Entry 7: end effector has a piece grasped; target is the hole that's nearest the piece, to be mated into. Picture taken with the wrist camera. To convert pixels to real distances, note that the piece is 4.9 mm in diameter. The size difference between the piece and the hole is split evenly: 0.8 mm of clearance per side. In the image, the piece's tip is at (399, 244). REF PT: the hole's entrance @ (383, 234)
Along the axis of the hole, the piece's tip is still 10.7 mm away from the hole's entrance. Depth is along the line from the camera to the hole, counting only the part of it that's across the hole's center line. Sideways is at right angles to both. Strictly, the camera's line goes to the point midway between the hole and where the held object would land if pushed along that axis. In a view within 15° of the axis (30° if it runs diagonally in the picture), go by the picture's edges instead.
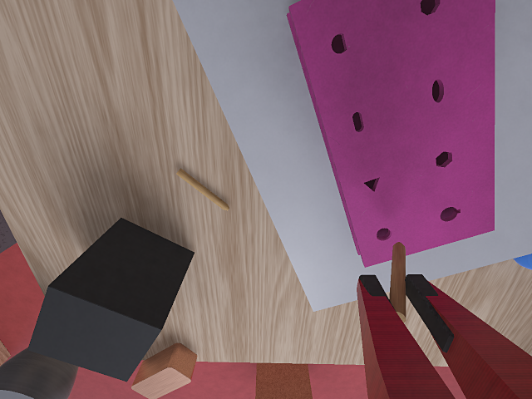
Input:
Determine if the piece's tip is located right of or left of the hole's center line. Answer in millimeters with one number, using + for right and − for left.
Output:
2.5
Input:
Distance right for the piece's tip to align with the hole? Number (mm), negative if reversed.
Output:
-2.5
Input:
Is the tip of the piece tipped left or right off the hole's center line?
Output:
right
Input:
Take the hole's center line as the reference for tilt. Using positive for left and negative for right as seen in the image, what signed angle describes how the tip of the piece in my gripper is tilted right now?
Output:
-20°
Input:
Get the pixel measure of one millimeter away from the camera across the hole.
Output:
1.7
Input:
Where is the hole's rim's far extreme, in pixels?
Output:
(387, 238)
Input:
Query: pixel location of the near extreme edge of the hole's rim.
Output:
(380, 229)
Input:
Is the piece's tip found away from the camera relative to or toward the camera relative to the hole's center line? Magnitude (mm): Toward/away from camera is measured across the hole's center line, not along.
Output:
toward, 0.2 mm
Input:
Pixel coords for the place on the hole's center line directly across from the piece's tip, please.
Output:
(394, 247)
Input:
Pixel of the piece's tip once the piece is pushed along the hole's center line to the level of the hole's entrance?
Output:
(388, 231)
